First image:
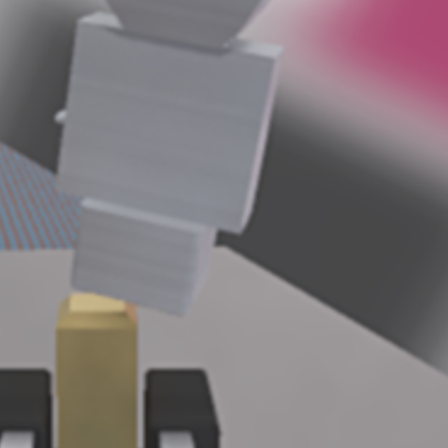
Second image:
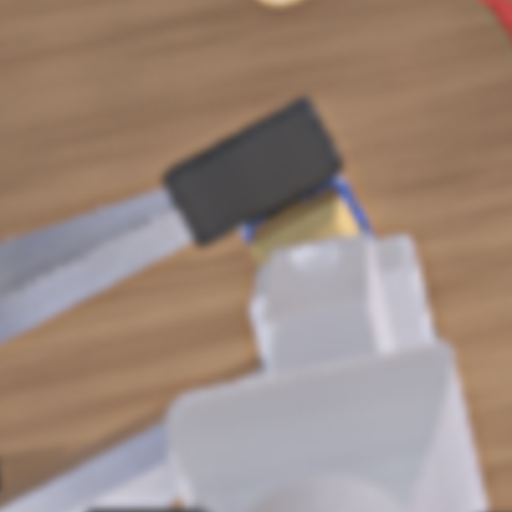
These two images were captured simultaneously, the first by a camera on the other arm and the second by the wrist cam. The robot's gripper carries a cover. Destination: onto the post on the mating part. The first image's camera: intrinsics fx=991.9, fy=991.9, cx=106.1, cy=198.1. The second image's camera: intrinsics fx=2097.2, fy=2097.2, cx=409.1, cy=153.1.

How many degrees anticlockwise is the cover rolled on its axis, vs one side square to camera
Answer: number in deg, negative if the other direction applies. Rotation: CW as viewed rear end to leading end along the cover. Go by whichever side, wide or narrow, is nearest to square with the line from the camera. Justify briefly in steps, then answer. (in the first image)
Across its leading end, its midline runs from [85, 267] to [198, 295]
Square to the camera, that would run from [82, 271] to [199, 291]
So it's rolled about 10° clockwise
So: -10
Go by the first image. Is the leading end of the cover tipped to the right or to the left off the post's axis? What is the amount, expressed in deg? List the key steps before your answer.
Leading end at [140, 281]
30 mm back along its center line: [176, 69]
If it were straight, that would be at [142, 63]
The difference has a component of 32.8 px to the right
At about 7.65 px/mm, that's 32.8 / 7.65 = 4.3 mm
Its rear end leans asin(4.3 / 30) = 8° that way, so its leading end points to the left
So: 8 deg left
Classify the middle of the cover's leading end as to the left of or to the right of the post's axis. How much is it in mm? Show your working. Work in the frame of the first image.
Leading end at [140, 281], post at [97, 302]
Gap along the axis ≈ 3.0 mm
Pushed straight on, it lands at [140, 302]
Its miss has a component of 43.3 px to the right
Scale that way ≈ 7.18 px/mm
Offset = 43.3 / 7.18 = 6.0 mm
So: 6.0 mm right
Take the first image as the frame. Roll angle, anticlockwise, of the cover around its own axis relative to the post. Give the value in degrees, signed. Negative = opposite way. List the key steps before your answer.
Across its leading end, its midline runs from [85, 267] to [198, 295]
Matched to the post, that would run from [82, 273] to [199, 289]
So it's rolled about 16° clockwise
So: -16
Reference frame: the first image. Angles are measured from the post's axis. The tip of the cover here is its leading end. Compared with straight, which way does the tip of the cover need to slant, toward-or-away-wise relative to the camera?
Toward the camera
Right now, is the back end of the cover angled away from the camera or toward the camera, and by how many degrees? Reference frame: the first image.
Toward the camera, 8 degrees
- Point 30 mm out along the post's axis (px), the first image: [97, 86]
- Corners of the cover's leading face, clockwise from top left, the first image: [101, 248], [208, 274], [186, 318], [66, 288]
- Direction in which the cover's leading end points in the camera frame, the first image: [-0.14, 0.94, 0.32]
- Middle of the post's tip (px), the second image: [320, 269]
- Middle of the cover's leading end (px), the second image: [350, 323]
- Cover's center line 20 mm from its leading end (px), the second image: [347, 389]
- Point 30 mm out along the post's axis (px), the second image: [329, 304]
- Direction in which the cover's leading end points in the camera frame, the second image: [-0.02, -0.24, 0.97]
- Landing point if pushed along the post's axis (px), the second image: [348, 319]
